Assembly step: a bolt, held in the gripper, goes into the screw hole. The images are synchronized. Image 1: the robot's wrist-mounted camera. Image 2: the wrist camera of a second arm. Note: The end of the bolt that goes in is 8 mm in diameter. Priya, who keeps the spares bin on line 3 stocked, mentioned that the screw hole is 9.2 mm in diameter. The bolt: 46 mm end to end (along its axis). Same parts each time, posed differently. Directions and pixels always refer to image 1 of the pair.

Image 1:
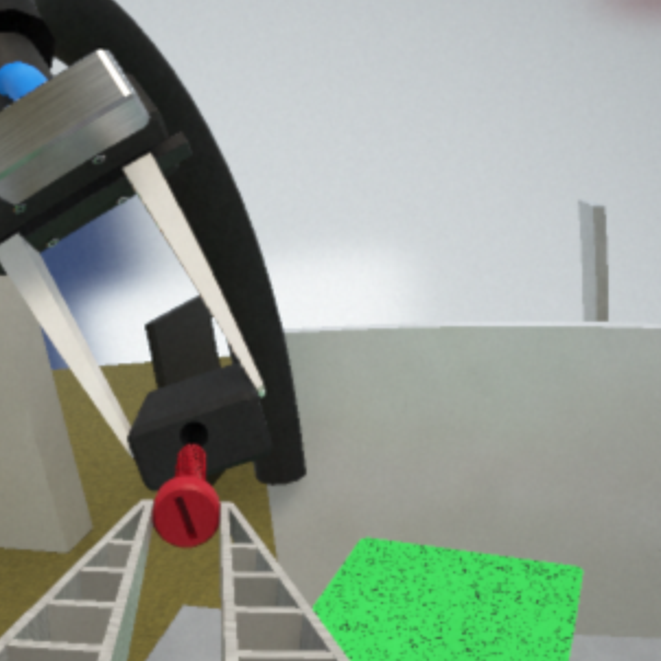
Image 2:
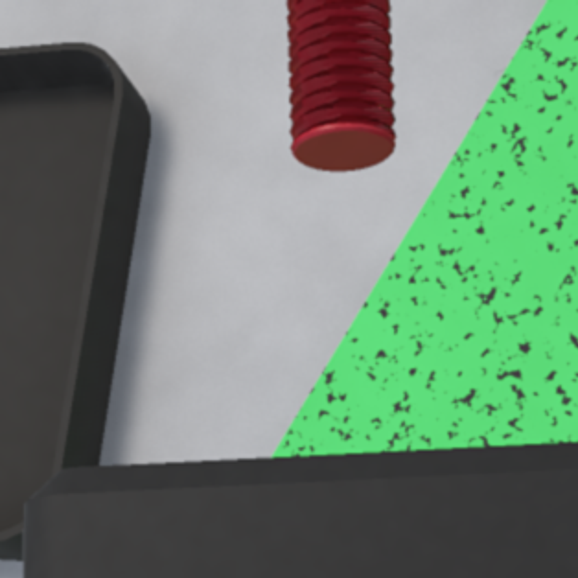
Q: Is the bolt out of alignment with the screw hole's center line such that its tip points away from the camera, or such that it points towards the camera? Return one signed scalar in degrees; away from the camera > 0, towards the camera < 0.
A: 0
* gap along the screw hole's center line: 24.1 mm

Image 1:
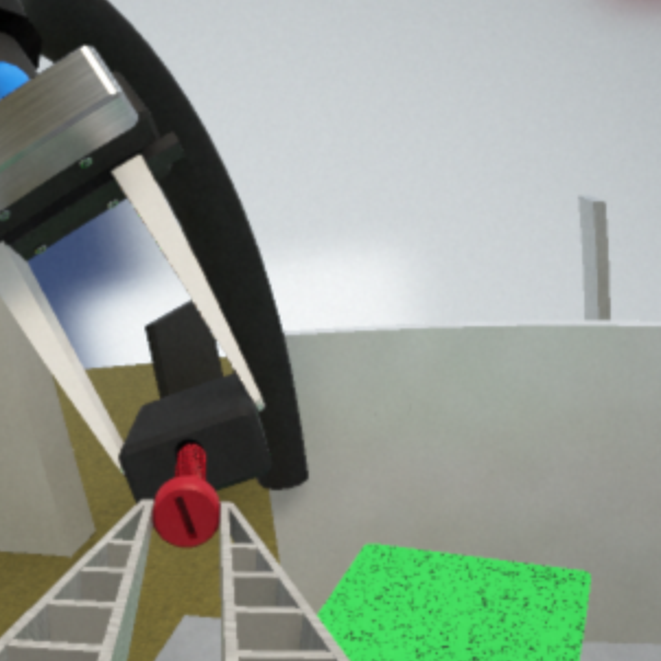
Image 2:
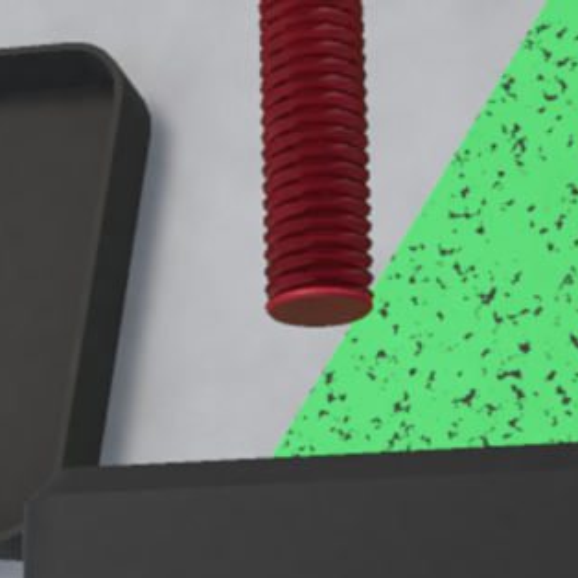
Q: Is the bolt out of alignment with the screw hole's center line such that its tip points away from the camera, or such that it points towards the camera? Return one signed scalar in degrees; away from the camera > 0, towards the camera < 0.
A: 0
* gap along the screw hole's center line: 11.3 mm

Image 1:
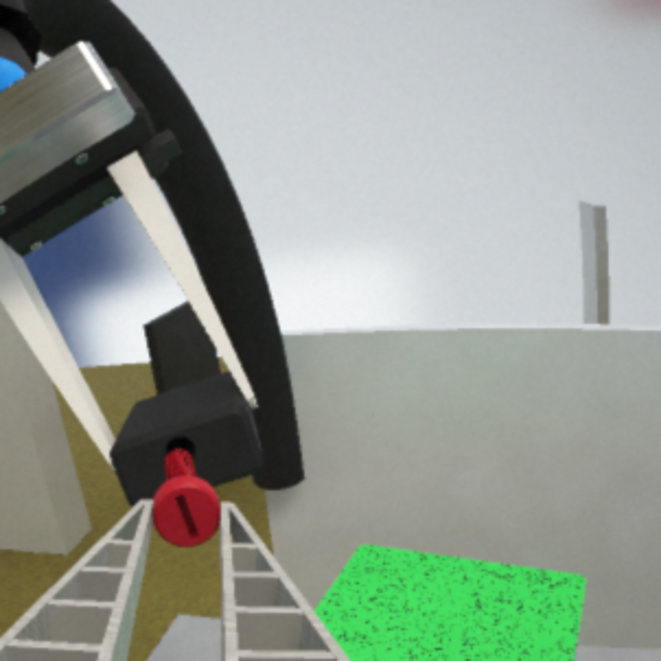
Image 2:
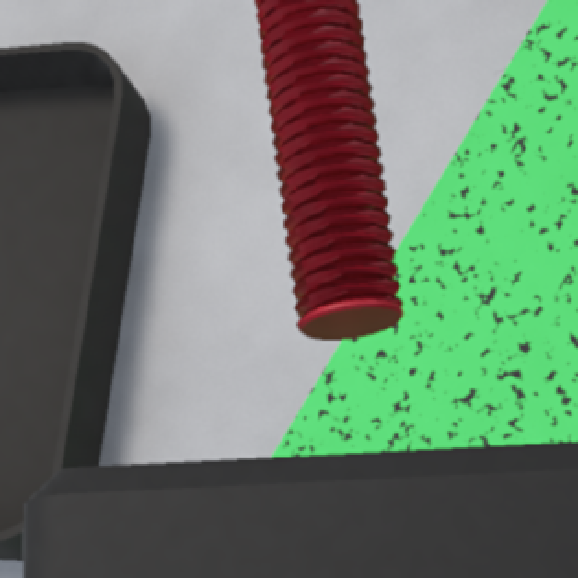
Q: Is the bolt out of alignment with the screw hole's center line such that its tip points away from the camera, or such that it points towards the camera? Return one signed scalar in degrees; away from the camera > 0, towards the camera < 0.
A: +3
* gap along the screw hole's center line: 10.8 mm

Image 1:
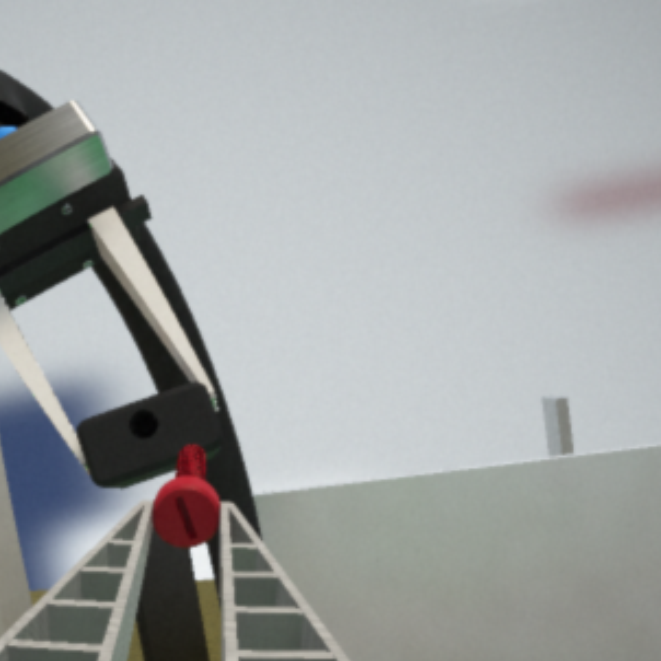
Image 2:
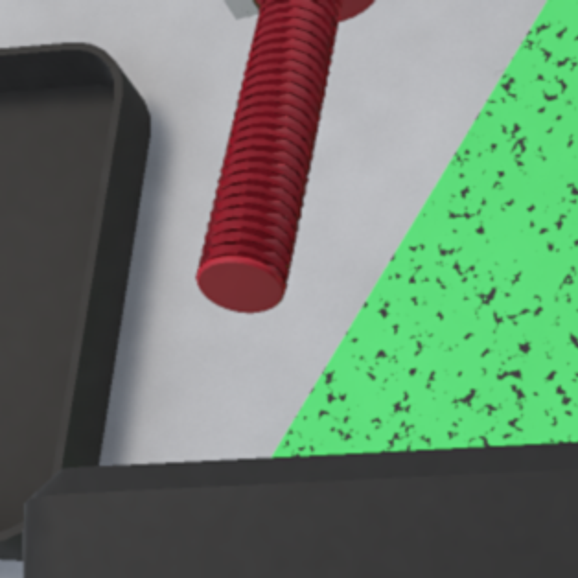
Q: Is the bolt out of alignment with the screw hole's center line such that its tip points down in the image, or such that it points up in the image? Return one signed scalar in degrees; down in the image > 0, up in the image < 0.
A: -20
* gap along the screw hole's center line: 19.5 mm

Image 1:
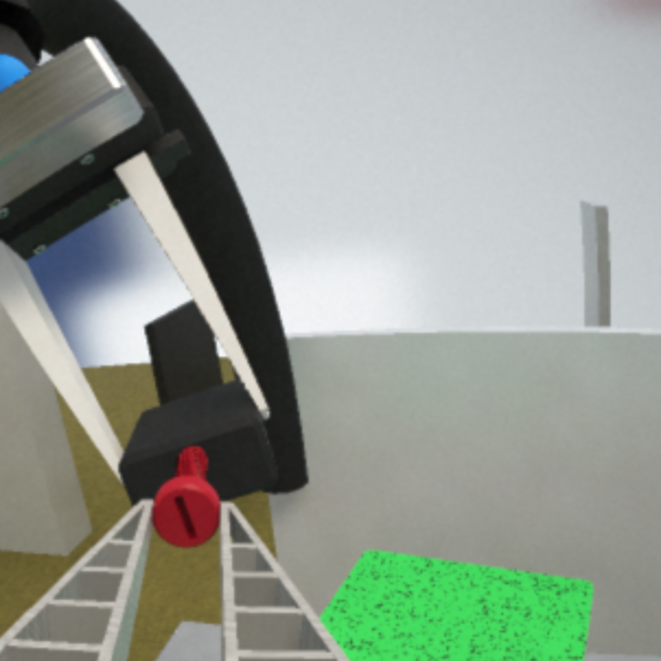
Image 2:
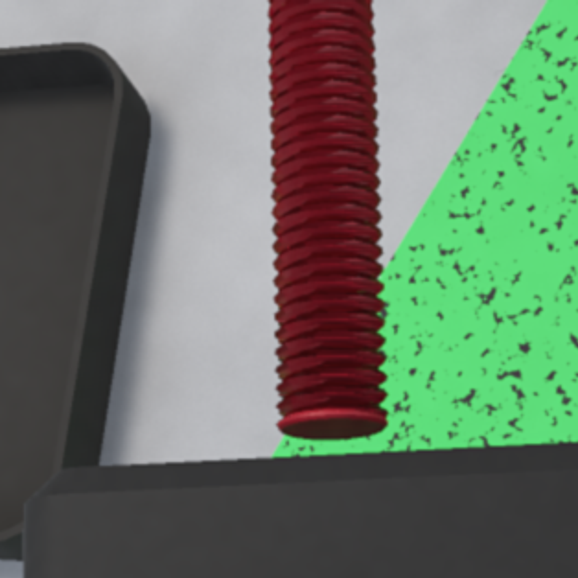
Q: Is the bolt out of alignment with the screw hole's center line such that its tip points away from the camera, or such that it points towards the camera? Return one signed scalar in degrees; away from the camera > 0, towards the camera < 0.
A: +1
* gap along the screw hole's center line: 2.5 mm

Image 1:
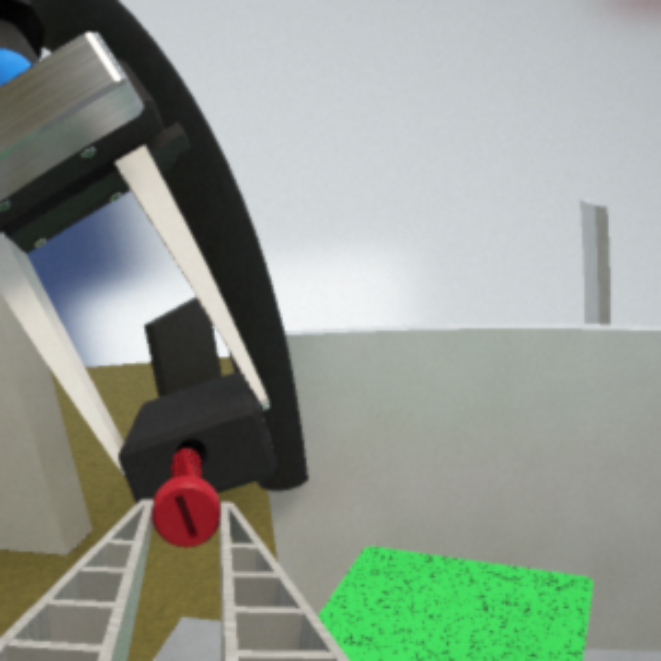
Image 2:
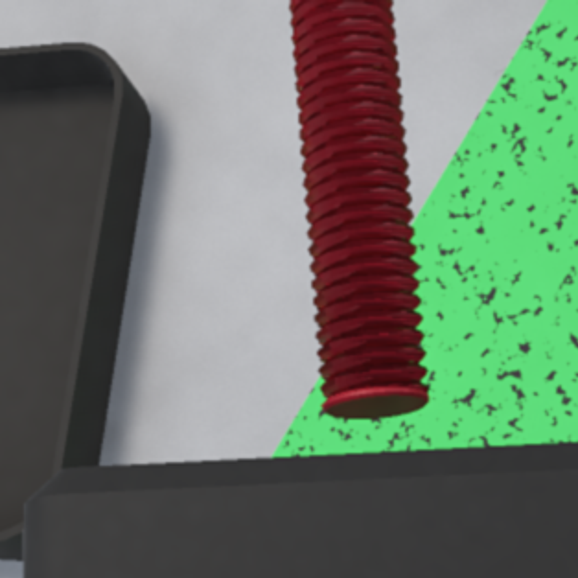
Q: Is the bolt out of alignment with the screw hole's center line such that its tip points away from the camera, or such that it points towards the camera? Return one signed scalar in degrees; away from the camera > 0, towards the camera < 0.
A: +2
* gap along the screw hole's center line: 4.6 mm
